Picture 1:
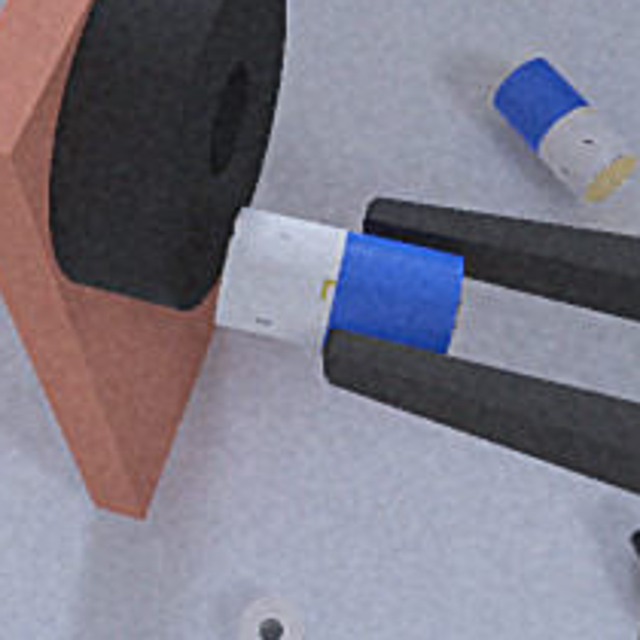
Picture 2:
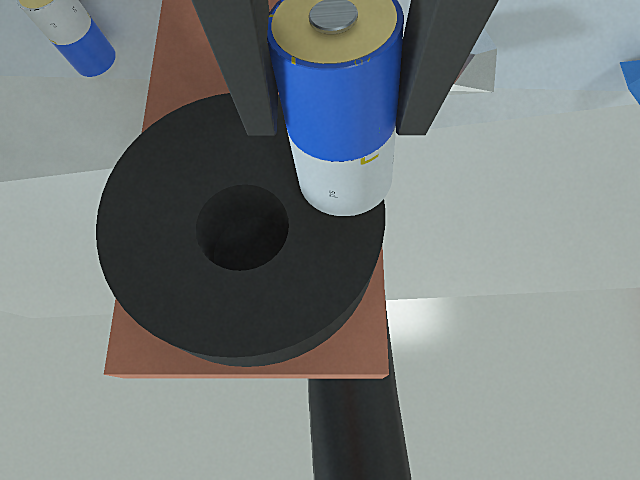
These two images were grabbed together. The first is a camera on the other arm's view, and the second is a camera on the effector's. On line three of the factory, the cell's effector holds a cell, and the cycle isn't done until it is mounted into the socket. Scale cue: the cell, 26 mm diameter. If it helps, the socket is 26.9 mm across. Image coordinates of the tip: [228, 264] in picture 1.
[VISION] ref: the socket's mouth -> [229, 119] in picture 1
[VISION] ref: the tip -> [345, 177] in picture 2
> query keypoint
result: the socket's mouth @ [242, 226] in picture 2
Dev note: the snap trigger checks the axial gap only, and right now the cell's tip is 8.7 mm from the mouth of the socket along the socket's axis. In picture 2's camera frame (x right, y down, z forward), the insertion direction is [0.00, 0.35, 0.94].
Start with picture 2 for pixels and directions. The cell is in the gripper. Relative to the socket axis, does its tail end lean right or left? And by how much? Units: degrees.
4 deg left
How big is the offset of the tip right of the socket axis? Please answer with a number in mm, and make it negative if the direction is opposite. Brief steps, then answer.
Tip at [345, 177], socket at [242, 226]
Gap along the axis ≈ 8.7 mm
Pushed straight in, it lands at [343, 191]
Its miss has a component of 105.1 px right
Scale that way ≈ 3.41 px/mm
Offset = 105.1 / 3.41 = 30.8 mm
Answer: 30.8
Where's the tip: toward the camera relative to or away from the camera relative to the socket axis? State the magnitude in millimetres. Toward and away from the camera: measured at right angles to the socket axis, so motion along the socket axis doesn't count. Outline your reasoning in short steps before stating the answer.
Picture 2: tip at [345, 177], socket at [242, 226]
Picture 1: tip at [228, 264], socket at [229, 119]
Let g be the gap along the axis, d the offset away from picture 2's camera, and s the offset to the right in picture 2
s ≈ 30.8 mm
In picture 2 it looks 2.1 mm out along the axis: 0.41 g + 0.88 d - 0.25 s = 2.1
In picture 1 it looks 6.9 mm out along the axis: 0.97 g + 0.22 d - 0.1 s = 6.9
Solving: g = 8.7 mm, d = 7.1 mm
Answer: 7.1 mm away
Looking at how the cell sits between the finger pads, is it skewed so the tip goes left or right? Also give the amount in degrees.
5 deg right
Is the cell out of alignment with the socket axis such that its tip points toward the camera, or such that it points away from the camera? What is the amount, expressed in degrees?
8 deg toward
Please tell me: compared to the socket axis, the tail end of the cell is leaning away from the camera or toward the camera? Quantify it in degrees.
8 deg away
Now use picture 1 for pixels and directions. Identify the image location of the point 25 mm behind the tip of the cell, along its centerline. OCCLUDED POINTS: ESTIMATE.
[339, 290]
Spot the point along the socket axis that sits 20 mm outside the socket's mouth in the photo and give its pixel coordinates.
[314, 139]
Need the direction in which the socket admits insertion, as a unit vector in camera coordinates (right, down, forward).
[-0.96, -0.21, 0.18]
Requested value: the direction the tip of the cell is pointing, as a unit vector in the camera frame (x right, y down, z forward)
[-0.98, -0.22, 0.02]
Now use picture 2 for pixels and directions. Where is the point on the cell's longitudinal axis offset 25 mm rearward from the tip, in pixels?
[340, 114]
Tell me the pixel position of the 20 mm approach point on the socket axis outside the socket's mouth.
[229, 195]
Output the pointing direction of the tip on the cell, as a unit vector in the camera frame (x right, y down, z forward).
[0.09, 0.47, 0.88]
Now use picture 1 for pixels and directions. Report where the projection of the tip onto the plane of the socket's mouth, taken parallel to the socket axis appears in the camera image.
[190, 255]
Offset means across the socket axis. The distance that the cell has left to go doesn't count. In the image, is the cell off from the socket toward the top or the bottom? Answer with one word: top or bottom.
bottom
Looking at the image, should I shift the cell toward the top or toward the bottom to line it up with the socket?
Shift it toward the top of the image.
